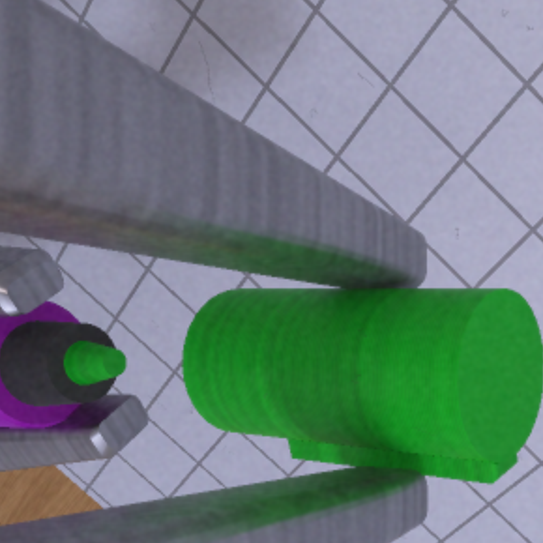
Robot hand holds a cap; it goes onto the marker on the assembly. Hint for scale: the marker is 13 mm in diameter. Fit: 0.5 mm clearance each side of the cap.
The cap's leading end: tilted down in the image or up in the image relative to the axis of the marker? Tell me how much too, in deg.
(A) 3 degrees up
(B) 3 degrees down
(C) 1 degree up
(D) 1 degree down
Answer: A
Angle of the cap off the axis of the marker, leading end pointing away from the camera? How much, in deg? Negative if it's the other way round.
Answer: 3
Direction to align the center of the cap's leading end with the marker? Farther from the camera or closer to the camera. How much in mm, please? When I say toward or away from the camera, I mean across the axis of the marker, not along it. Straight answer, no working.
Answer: 5.6 mm farther
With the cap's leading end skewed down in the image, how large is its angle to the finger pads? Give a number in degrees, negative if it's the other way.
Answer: -3
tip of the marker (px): (115, 362)
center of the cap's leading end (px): (239, 360)
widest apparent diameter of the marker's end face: 27 px
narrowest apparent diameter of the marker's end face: 23 px
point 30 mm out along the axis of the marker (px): (278, 360)
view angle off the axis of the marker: 39 degrees
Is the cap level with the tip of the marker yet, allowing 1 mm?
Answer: no
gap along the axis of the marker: 28.9 mm
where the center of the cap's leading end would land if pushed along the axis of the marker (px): (79, 363)
